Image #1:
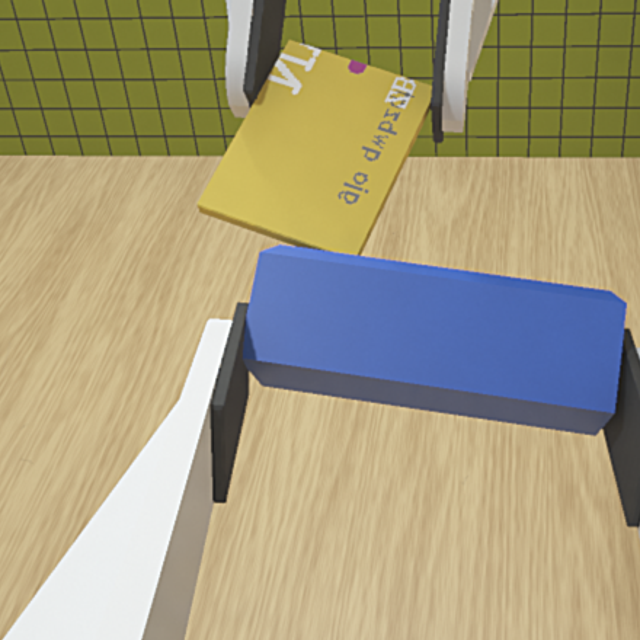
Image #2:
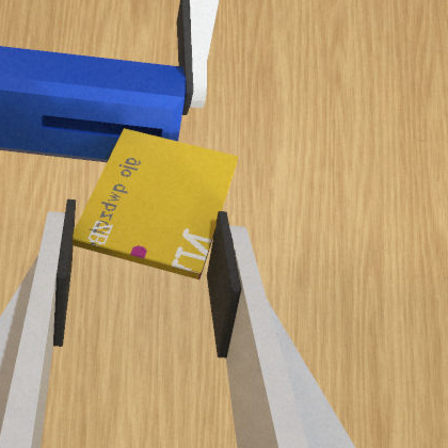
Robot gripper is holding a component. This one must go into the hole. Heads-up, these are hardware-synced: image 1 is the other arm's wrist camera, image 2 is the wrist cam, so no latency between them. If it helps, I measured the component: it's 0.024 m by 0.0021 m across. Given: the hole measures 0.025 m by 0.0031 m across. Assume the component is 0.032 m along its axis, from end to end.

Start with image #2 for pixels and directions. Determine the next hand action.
Tilt the component's tail end 12° right and 11° closer to the camera, pivoting on its leading end. Shift the component 16.4 mm left. Then push it straight in.
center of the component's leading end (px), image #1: [275, 236]
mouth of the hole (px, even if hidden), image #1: [387, 273]
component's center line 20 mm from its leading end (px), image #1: [331, 127]
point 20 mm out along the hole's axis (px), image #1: [410, 140]
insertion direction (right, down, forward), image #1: [-0.16, 0.96, -0.23]
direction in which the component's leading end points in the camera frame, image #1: [-0.36, 0.84, -0.40]
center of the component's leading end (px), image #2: [180, 145]
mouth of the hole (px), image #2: [101, 128]
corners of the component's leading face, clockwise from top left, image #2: [124, 127], [238, 155], [236, 163], [123, 135]
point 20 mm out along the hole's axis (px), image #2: [90, 181]
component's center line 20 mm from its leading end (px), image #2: [153, 212]
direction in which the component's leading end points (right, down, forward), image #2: [0.29, -0.69, 0.66]
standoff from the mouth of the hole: 3.1 mm
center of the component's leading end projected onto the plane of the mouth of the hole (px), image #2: [180, 137]
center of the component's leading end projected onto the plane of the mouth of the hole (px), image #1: [271, 257]
